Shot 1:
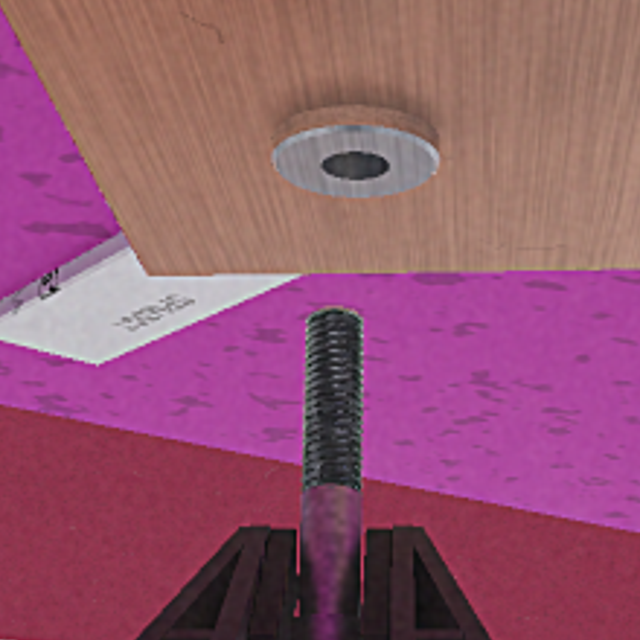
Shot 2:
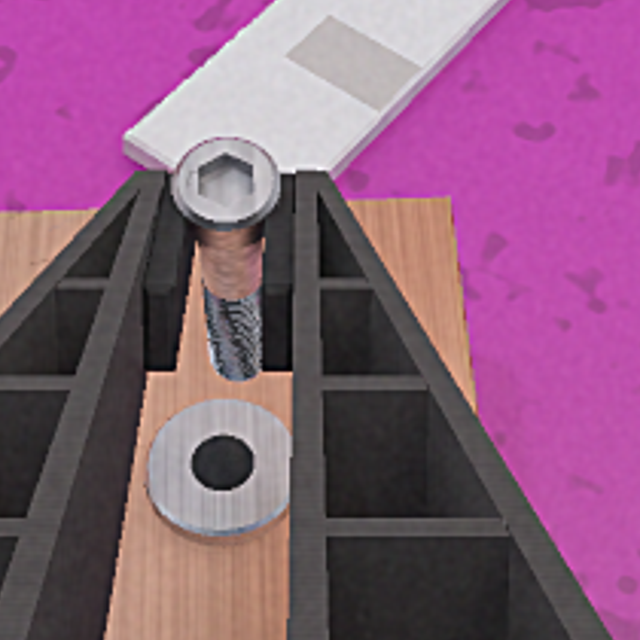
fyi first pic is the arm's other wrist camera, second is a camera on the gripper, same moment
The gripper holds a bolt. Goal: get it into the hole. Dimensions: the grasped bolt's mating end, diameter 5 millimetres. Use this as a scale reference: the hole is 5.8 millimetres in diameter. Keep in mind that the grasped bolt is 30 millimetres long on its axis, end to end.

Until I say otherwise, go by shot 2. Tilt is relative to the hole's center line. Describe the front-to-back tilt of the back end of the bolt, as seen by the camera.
Leaning toward the camera

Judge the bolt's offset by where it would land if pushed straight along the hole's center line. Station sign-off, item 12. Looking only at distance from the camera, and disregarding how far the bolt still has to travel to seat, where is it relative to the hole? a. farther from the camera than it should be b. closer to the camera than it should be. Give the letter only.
a

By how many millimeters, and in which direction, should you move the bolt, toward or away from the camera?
2.7 mm toward the camera
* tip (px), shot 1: (335, 320)
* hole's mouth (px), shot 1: (355, 166)
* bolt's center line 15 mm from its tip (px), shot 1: (331, 485)
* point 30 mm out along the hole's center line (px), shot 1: (353, 516)
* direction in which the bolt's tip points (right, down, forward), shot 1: [0.00, -0.91, 0.41]
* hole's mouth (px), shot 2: (222, 462)
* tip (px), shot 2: (238, 356)
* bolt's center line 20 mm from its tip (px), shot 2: (230, 248)
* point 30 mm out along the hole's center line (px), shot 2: (209, 260)
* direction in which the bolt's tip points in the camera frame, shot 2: [0.00, 0.54, 0.84]
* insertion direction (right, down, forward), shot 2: [0.00, 0.68, 0.74]
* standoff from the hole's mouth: 12.6 mm
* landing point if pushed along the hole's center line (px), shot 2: (242, 435)
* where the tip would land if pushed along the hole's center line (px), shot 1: (336, 179)

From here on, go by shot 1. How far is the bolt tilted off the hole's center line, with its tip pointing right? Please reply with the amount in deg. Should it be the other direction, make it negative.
+0.4
